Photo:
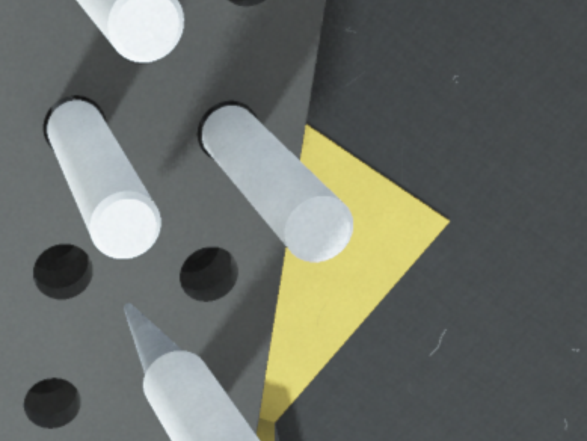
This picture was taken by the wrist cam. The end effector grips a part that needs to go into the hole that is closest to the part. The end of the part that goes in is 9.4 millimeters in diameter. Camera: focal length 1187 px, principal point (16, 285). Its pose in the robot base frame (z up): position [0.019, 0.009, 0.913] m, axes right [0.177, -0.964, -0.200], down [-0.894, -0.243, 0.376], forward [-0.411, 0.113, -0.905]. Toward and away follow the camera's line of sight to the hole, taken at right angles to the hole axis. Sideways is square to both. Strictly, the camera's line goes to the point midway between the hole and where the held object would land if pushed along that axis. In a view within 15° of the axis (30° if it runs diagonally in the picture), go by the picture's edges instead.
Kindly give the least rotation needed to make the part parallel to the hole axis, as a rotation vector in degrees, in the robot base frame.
[-5, -1, 0]
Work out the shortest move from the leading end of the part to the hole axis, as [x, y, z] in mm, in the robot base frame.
[-4.2, 8.7, 2.8]
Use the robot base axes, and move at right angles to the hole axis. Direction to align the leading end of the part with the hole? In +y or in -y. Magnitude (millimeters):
+y, 8.7 mm
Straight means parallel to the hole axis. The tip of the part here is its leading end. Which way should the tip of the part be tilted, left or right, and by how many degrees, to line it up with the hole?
Right, 4 degrees
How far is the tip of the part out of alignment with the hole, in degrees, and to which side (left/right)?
4 degrees, left
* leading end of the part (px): (128, 307)
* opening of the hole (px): (63, 272)
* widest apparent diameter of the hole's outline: 61 px
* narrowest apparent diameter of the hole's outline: 55 px
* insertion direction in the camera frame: [-0.10, -0.40, 0.91]
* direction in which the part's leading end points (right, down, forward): [-0.18, -0.39, 0.90]
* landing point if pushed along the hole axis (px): (107, 259)
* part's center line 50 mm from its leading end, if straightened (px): (185, 436)
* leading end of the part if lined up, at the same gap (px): (79, 320)
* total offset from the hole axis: 10.0 mm
